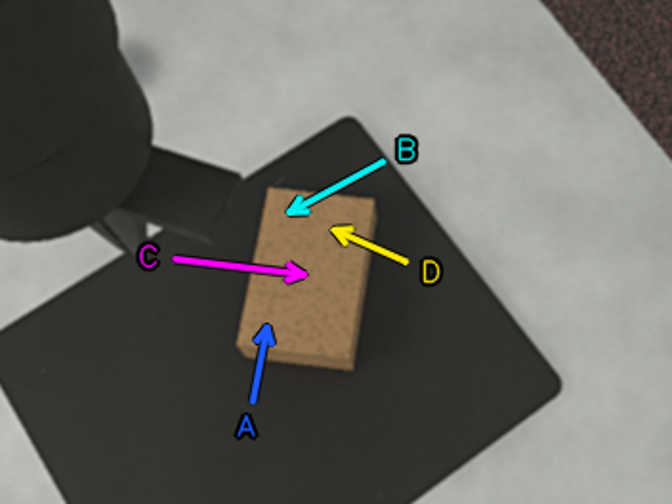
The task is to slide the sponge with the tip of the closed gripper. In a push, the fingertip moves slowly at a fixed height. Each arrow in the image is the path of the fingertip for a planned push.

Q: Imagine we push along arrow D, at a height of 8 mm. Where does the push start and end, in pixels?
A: From [405, 261] to [334, 229]

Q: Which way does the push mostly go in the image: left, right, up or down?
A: left

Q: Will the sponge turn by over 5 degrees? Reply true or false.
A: true
